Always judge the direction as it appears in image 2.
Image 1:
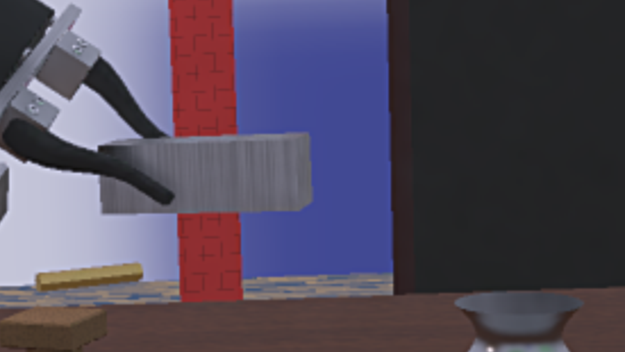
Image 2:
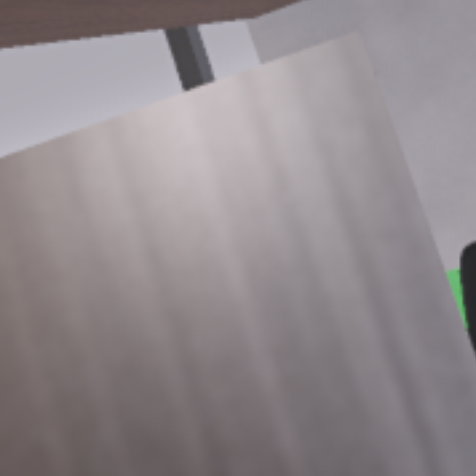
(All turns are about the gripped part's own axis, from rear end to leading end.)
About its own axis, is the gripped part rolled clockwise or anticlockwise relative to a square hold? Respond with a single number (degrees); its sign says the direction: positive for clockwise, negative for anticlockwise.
-19.3
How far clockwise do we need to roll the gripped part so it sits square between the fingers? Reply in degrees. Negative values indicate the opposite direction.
19.3
